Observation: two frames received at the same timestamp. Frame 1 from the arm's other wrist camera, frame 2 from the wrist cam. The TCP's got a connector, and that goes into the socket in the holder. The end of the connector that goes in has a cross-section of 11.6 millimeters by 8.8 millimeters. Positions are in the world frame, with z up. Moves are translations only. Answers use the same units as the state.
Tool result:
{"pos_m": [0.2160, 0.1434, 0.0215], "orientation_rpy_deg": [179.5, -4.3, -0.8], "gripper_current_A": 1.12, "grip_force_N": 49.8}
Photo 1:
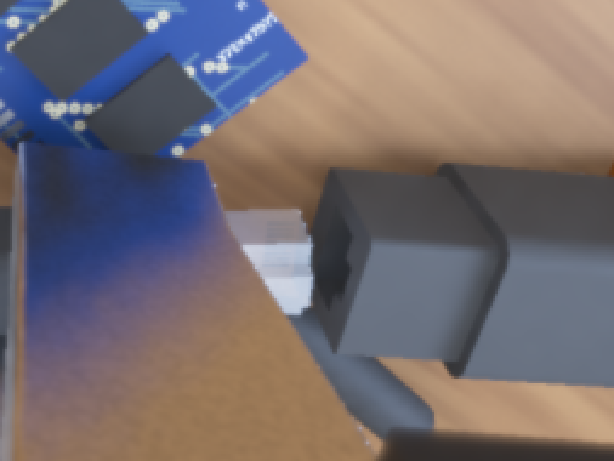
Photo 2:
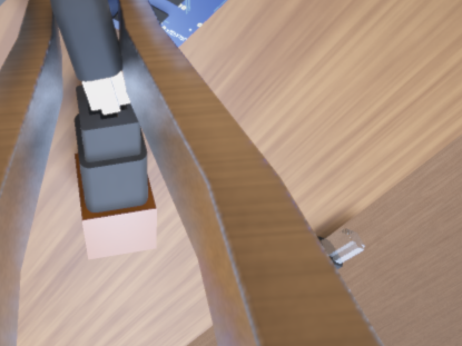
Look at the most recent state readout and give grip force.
49.8 N
